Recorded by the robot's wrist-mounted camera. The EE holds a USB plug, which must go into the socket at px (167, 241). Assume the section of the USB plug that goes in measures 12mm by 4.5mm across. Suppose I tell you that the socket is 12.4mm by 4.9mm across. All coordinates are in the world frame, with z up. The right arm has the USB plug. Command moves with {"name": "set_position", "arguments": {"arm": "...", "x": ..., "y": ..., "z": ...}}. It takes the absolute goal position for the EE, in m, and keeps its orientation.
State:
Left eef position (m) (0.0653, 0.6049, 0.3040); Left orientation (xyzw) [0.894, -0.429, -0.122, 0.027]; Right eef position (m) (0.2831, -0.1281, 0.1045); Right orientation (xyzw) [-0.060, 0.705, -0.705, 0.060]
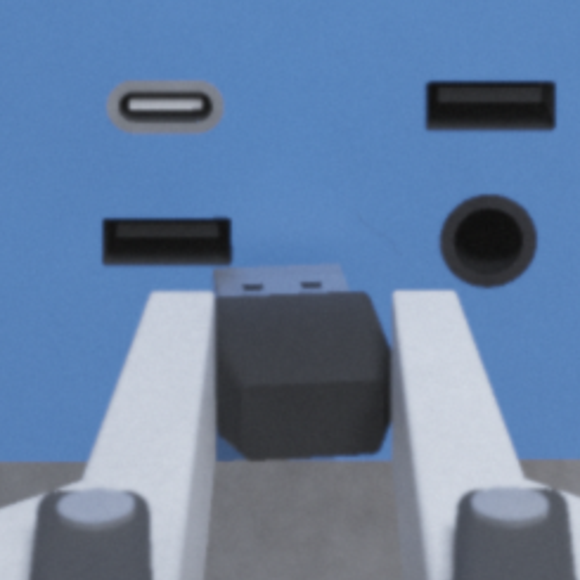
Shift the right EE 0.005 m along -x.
{"name": "set_position", "arguments": {"arm": "right", "x": 0.2781, "y": -0.1281, "z": 0.1045}}
